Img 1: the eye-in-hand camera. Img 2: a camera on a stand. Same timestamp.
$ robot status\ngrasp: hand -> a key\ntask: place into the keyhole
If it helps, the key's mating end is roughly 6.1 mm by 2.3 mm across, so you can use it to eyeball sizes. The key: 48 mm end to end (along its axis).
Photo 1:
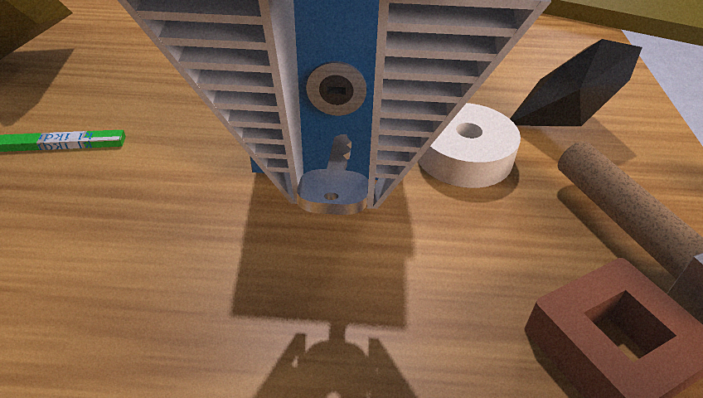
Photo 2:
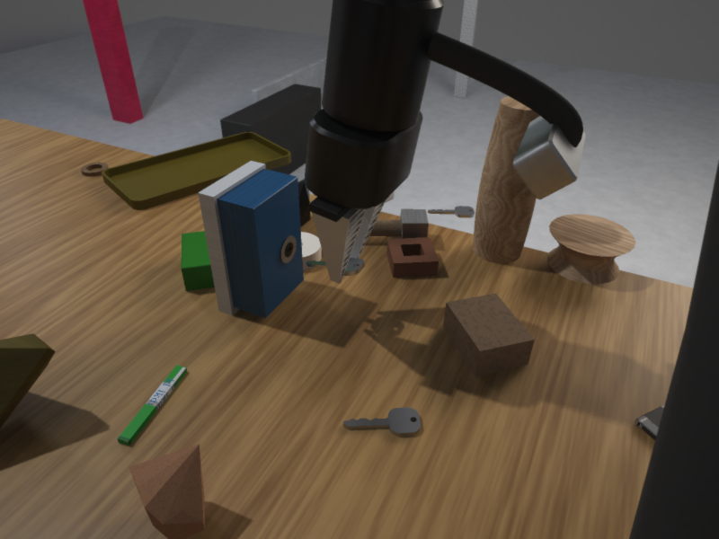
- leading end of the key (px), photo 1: (343, 137)
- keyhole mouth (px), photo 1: (336, 90)
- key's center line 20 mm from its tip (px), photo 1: (338, 163)
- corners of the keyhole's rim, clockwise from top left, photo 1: (326, 86), (345, 87), (345, 94), (326, 93)
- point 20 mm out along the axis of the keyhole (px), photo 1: (330, 123)
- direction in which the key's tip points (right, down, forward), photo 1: [0.07, -0.50, 0.86]
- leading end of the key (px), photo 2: (307, 263)
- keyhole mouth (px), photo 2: (288, 249)
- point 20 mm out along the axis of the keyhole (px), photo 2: (311, 256)
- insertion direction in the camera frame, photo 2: [-0.89, -0.26, 0.36]
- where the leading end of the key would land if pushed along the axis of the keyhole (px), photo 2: (292, 258)
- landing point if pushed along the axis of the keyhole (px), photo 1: (346, 115)

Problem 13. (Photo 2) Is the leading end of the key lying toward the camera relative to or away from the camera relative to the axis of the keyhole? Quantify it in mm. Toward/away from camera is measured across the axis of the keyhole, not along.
9 mm away

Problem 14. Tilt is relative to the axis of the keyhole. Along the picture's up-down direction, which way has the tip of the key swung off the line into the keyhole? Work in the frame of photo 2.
Downward

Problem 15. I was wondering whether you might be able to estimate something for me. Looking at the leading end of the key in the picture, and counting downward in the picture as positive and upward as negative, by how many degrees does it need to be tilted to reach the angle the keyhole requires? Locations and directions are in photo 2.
-10°

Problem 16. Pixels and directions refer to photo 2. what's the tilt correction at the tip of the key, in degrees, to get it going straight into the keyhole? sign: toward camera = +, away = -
+8°

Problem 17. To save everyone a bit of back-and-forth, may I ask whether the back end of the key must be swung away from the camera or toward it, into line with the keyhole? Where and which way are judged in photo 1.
Away
